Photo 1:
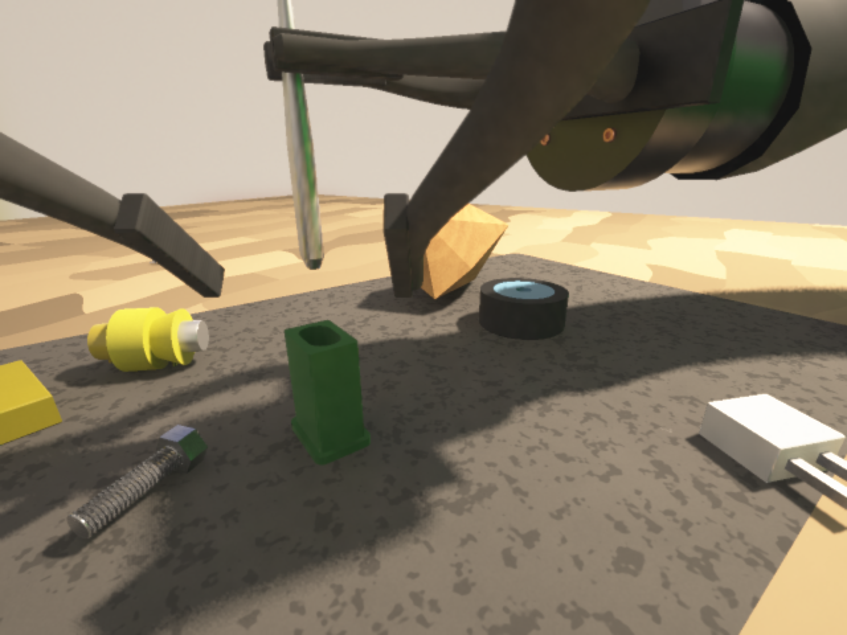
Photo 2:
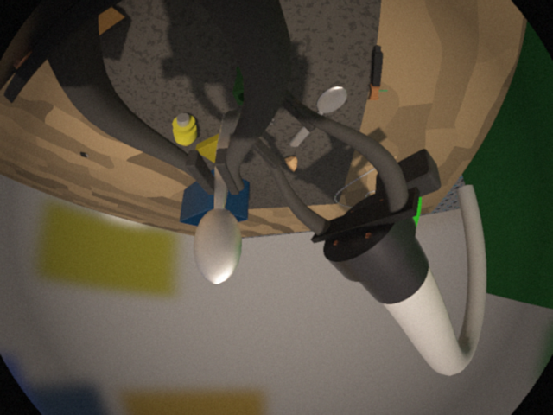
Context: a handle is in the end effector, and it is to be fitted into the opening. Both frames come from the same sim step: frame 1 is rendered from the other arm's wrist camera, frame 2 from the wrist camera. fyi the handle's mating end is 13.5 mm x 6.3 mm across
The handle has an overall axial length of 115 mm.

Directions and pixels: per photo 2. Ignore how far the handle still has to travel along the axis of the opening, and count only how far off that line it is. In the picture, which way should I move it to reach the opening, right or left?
right
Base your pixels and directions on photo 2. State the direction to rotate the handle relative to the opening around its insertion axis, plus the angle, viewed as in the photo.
counterclockwise, 9°
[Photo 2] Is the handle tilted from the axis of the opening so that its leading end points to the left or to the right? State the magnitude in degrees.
0 degrees
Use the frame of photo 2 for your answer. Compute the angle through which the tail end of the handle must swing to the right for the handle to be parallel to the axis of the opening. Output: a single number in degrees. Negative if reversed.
0
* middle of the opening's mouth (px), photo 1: (319, 335)
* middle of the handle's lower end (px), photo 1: (312, 266)
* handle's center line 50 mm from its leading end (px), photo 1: (294, 93)
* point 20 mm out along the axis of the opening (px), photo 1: (313, 275)
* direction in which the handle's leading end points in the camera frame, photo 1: [0.00, 0.93, 0.38]
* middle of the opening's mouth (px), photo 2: (249, 96)
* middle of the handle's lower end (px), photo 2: (232, 112)
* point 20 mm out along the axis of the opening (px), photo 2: (246, 113)
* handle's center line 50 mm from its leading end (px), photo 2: (223, 170)
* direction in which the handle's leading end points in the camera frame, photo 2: [0.00, -0.95, 0.31]
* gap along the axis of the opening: 20.2 mm
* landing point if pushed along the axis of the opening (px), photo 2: (236, 95)
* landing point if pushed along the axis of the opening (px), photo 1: (319, 323)
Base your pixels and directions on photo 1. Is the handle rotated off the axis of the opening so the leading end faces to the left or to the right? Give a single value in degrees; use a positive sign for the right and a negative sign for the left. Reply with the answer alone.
0
